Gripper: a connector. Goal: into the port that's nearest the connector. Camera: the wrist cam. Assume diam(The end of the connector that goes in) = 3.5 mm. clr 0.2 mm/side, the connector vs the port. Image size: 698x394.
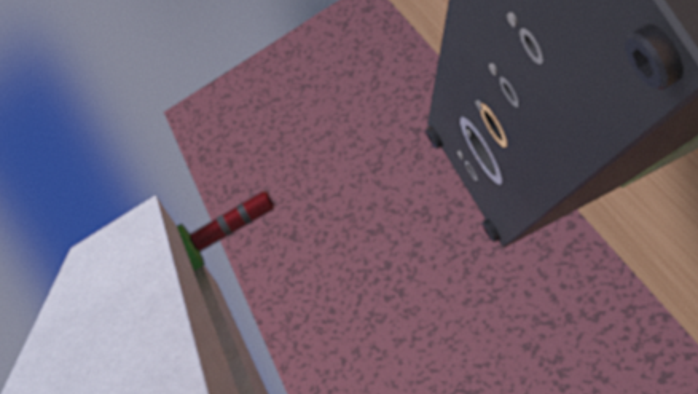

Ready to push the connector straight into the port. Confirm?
Yes. It's lined up and straight, so push it straight in.
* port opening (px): (531, 46)
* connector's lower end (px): (271, 198)
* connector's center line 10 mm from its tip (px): (214, 231)
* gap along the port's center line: 42 mm
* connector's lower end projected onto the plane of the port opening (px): (531, 46)
